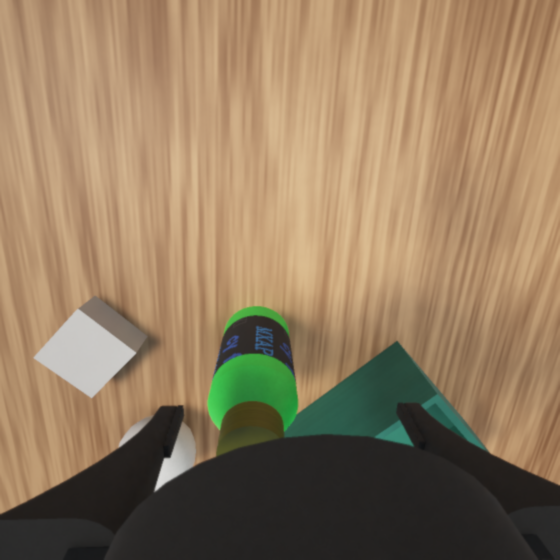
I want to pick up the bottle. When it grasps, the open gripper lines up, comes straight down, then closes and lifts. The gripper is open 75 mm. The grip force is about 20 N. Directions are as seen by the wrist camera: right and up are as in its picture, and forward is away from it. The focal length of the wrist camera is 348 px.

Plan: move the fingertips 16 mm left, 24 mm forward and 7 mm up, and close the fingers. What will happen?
The fingers miss it, and close on air.

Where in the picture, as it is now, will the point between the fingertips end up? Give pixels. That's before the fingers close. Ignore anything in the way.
(252, 371)
